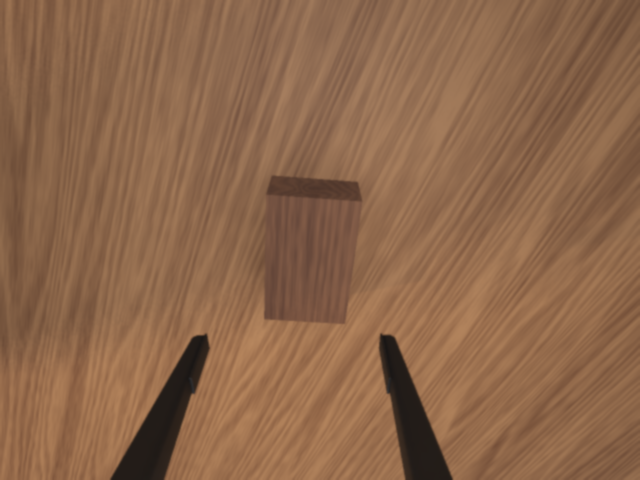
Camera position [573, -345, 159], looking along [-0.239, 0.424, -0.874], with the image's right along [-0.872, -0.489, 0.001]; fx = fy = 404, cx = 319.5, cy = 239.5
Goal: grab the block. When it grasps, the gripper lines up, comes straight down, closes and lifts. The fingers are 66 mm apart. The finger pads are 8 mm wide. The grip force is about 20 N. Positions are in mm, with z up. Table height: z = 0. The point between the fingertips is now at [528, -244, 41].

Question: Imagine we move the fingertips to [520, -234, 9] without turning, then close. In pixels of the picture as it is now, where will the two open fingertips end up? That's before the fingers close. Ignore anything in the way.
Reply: [231, 312] and [371, 311]

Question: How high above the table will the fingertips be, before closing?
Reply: 9 mm

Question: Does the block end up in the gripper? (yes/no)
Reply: no

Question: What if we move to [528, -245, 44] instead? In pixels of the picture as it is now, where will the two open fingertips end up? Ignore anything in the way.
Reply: [207, 345] and [380, 345]

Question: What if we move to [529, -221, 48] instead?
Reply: [179, 390] and [345, 390]

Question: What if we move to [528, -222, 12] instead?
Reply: [205, 329] and [344, 328]

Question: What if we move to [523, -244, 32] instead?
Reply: [224, 329] and [385, 329]
